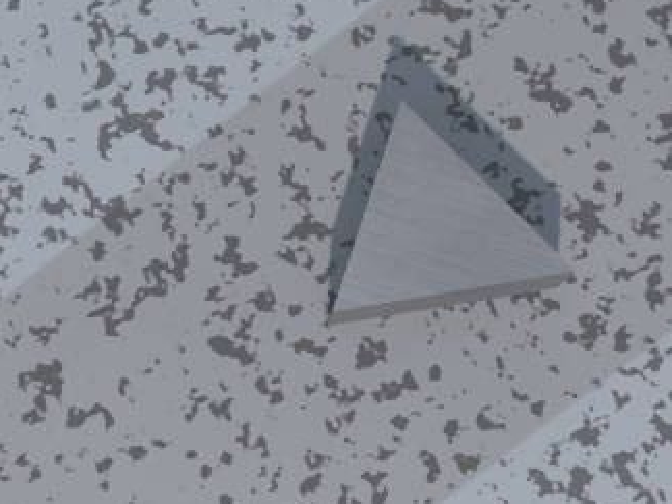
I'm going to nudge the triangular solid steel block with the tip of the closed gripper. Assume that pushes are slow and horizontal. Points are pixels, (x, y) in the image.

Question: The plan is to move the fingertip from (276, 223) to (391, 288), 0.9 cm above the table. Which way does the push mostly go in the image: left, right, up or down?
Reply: right

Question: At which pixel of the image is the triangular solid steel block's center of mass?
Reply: (430, 236)

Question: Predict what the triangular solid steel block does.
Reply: It slides, and turns counterclockwise by about 30° (seen from above).
